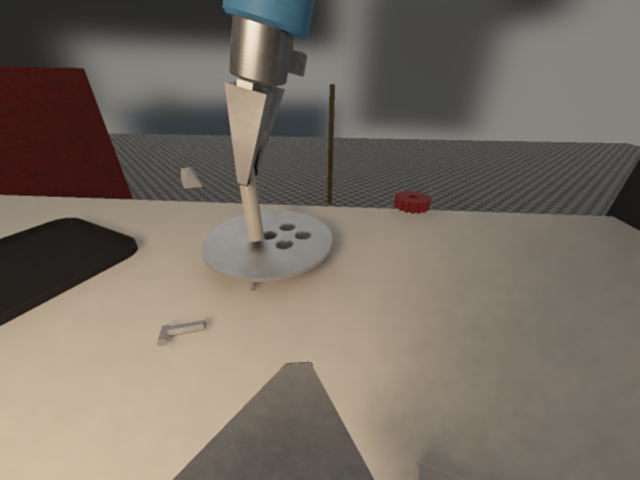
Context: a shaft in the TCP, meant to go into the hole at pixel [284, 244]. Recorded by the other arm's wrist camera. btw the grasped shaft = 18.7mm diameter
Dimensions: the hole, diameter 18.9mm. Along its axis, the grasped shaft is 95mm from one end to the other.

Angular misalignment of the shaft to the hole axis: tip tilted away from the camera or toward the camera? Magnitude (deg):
18° toward
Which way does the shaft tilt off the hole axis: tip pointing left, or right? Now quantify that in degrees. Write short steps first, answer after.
Tip at [256, 239]
50 mm back along its center line: [250, 197]
If it were straight, that would be at [251, 201]
The difference has a component of 1.7 px left
At about 0.91 px/mm, that's 1.7 / 0.91 = 1.9 mm
Its top leans asin(1.9 / 50) = 2° that way, so its tip points right
Answer: 2° right
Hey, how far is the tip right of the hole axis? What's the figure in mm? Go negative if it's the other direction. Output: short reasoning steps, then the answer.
Tip at [256, 239], hole at [284, 244]
Gap along the axis ≈ 4.4 mm
Pushed straight in, it lands at [257, 242]
Its miss has a component of 26.8 px left
Scale that way ≈ 0.84 px/mm
Offset = 26.8 / 0.84 = 31.9 mm
Answer: -31.9
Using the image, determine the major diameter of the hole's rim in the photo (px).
16
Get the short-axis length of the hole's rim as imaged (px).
8
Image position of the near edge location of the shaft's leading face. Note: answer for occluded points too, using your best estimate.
[256, 241]
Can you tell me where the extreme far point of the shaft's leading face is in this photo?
[256, 237]
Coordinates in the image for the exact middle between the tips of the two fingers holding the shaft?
[247, 178]
